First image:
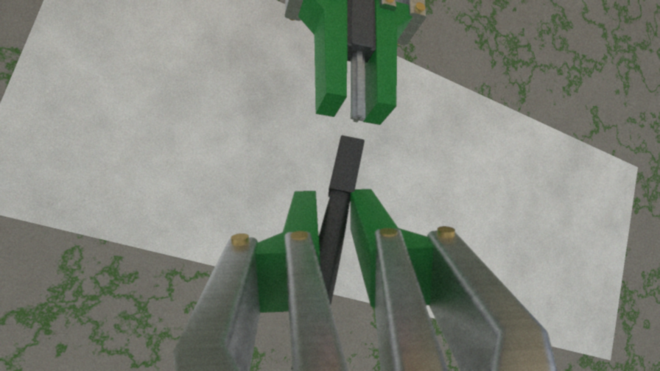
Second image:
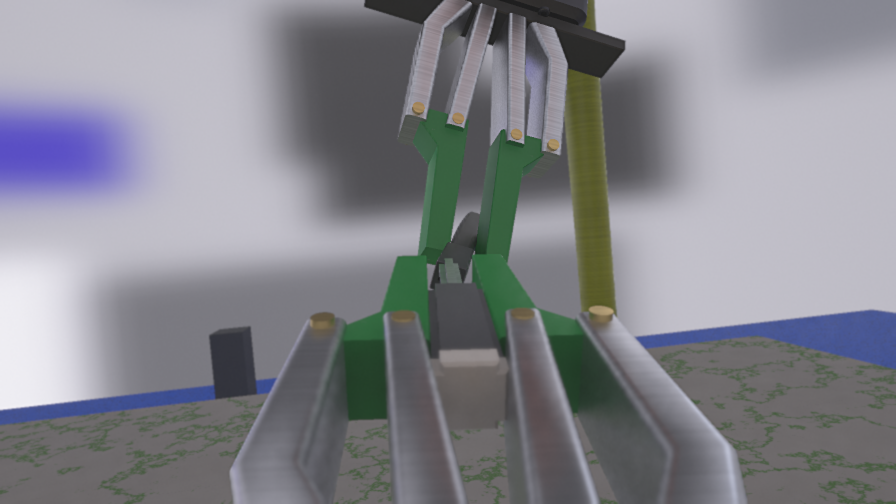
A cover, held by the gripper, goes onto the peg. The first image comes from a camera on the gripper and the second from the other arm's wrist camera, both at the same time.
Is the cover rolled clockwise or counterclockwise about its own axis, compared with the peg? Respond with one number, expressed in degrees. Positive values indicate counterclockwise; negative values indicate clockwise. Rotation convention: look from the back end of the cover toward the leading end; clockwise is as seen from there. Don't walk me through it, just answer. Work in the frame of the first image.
15
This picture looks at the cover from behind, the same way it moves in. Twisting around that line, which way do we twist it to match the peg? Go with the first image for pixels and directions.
Clockwise.
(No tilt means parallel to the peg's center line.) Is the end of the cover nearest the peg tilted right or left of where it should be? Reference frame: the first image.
right
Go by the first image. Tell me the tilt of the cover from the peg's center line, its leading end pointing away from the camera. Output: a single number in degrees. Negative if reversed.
3
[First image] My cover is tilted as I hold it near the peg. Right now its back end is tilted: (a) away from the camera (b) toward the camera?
b
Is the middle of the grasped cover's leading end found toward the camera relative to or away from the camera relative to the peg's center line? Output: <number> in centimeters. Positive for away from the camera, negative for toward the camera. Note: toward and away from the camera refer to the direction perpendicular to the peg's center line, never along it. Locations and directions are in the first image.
0.58
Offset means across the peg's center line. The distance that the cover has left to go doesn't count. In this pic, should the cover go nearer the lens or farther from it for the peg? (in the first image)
Nearer
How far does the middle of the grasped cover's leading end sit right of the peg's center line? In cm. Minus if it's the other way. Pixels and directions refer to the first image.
-0.23
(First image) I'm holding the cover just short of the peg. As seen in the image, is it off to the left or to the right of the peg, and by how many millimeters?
To the left, 2.3 mm
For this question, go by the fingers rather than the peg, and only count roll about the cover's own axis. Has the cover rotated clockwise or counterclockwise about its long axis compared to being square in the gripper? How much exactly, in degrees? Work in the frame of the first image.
0°
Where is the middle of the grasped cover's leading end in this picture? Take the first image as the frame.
[352, 142]
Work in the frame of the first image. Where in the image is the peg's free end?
[357, 119]
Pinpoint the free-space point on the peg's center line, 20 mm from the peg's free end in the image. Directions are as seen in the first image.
[358, 166]
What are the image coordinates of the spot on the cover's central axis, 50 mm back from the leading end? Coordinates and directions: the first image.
[325, 263]
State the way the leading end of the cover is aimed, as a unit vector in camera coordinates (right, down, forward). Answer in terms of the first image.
[0.21, -0.90, 0.38]
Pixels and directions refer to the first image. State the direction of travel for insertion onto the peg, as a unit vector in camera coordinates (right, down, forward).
[0.02, -0.94, 0.35]
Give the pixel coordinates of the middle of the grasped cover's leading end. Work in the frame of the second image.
[447, 279]
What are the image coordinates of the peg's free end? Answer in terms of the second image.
[448, 266]
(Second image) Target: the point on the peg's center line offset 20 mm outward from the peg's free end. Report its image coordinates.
[445, 248]
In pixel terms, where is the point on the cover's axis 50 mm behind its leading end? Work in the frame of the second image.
[465, 239]
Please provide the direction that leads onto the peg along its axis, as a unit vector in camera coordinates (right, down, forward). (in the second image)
[0.05, 0.28, -0.96]
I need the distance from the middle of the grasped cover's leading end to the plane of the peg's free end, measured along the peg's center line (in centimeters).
0.71 cm
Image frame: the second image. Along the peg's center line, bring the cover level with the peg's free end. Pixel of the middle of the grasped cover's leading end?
[449, 287]
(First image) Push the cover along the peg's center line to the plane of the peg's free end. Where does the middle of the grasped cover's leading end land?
[352, 127]
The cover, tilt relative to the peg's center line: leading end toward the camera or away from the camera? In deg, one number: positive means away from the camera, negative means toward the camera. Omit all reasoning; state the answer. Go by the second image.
-2
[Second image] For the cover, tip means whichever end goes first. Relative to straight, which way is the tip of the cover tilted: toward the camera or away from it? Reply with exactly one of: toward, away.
toward
